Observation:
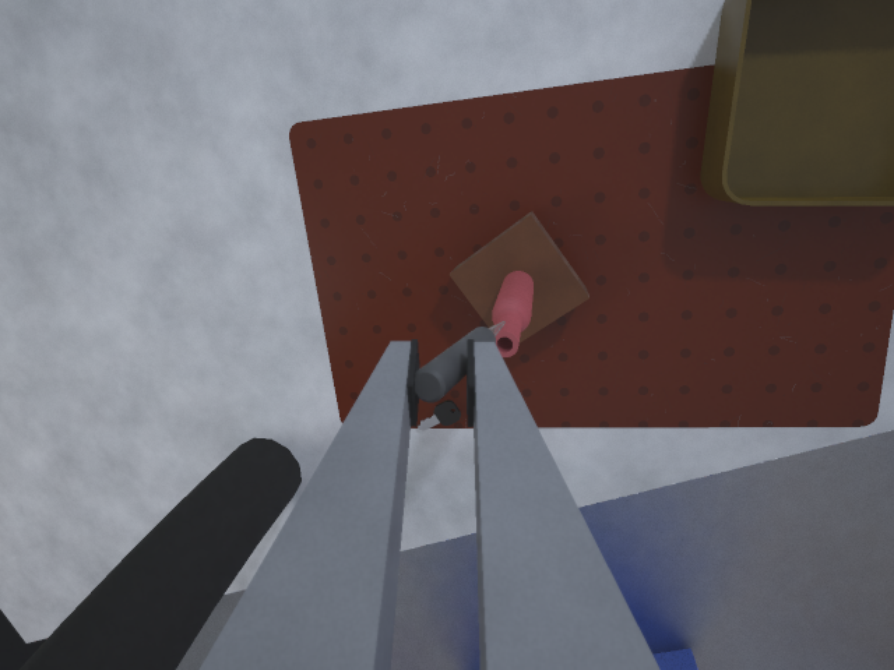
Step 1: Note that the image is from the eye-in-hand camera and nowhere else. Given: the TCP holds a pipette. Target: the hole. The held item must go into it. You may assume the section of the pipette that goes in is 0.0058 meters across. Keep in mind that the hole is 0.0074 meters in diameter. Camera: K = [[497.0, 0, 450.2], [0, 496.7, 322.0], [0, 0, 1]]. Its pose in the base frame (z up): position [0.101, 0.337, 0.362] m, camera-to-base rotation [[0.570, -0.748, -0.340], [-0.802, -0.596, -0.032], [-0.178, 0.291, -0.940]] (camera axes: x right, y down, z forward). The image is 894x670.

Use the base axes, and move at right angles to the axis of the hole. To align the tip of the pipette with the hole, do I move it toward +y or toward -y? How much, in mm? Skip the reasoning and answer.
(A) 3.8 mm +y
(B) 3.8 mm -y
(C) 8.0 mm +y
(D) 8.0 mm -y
D
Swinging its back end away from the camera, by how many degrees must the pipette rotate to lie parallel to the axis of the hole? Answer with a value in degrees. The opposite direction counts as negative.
+2
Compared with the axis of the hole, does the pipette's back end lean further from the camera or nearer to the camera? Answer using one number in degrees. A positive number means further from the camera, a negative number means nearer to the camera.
-2
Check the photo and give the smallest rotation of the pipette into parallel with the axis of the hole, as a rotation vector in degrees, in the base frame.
[11, 3, 0]
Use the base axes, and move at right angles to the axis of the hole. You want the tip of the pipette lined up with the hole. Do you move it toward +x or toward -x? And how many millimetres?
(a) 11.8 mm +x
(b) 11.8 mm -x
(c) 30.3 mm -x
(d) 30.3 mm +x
b
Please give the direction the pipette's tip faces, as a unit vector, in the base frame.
[0.05, -0.19, -0.98]
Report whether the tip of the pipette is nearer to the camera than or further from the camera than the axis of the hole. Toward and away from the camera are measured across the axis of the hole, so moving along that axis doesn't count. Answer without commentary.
Nearer
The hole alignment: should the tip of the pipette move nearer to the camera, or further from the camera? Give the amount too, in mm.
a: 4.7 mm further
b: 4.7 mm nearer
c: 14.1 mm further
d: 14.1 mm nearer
c
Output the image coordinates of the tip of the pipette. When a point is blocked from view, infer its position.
(504,322)
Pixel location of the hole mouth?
(504,344)
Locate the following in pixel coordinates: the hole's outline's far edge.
(502,352)
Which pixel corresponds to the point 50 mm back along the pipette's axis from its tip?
(465,354)
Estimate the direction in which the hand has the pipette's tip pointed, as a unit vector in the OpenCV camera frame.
[0.35, -0.21, 0.91]
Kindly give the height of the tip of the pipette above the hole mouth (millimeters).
11.9 mm
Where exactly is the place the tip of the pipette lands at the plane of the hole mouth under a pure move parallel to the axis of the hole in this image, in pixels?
(506,314)
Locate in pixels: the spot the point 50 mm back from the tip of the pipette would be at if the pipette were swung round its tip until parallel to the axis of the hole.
(492,366)
